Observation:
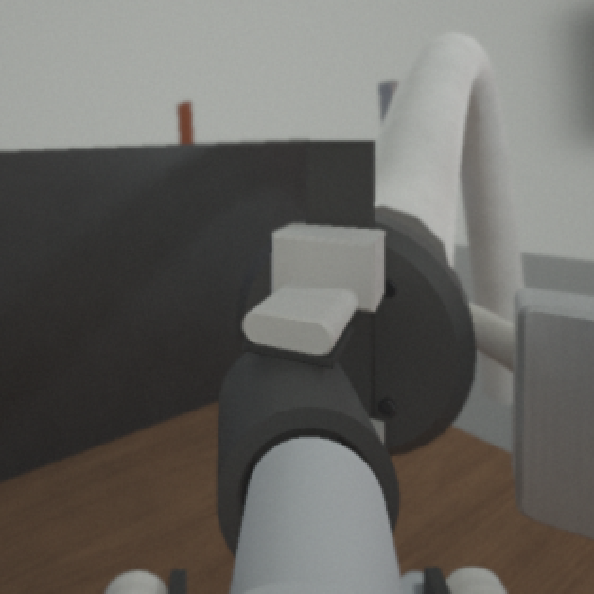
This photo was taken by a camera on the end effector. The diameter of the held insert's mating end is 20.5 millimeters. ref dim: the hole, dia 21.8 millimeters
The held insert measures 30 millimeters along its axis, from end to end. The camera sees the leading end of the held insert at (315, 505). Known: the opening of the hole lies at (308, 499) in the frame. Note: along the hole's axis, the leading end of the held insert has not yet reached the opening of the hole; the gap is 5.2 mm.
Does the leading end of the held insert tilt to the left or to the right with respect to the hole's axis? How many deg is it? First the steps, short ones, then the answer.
Leading end at (315, 505)
10 mm back along its center line: (316, 563)
If it were straight, that would be at (329, 562)
The difference has a component of 13.6 px to the left
At about 7.7 px/mm, that's 13.6 / 7.7 = 1.8 mm
Its rear end leans asin(1.8 / 10) = 10° that way, so its leading end points to the right
=> 10° right
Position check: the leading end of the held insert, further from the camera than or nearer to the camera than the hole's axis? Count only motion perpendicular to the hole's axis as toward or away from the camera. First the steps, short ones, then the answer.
Leading end at (315, 505), hole at (308, 499)
Gap along the axis ≈ 5.2 mm
Pushed straight in, it lands at (309, 481)
Its miss has a component of 17.4 px nearer to the camera
Scale that way ≈ 6.25 px/mm
Offset = 17.4 / 6.25 = 2.8 mm
=> nearer
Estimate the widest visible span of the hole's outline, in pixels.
137
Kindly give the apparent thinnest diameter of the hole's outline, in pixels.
133
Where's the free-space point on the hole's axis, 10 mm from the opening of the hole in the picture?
(321, 551)
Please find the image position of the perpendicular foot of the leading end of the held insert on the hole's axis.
(314, 525)
